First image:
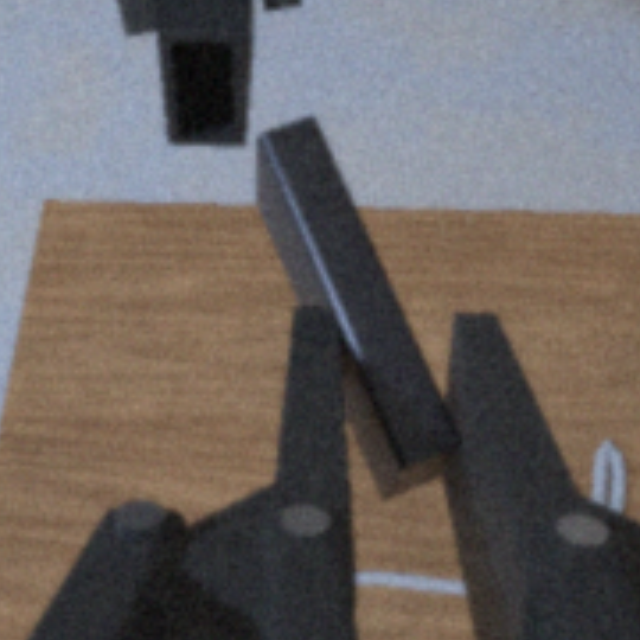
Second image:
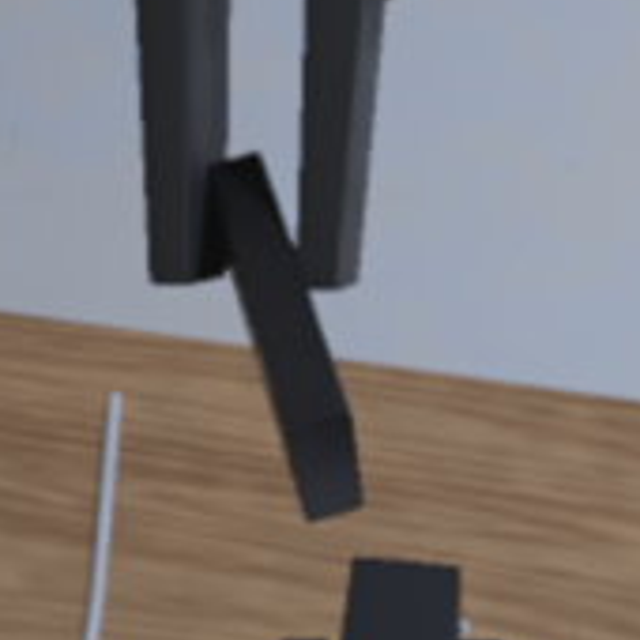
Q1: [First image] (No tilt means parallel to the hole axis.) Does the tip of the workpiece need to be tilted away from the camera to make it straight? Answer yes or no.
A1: yes
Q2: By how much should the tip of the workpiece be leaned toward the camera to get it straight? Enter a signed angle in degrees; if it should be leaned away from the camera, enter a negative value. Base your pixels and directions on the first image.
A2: -8°
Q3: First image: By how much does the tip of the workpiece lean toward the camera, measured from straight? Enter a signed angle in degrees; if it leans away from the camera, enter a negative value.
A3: 8°
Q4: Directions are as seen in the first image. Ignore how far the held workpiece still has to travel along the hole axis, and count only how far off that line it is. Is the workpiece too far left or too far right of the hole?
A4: right
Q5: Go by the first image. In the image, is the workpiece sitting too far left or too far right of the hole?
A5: Right
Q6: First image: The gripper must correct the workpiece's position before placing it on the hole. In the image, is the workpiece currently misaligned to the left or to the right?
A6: To the right
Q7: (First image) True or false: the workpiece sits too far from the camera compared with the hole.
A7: False
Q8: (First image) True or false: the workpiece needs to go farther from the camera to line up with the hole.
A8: True
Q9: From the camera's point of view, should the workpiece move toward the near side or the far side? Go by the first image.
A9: Toward the far side.
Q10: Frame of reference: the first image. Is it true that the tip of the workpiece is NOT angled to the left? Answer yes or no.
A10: no
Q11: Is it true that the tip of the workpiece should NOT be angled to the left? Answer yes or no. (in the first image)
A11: yes
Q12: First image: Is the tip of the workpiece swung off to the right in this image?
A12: No.
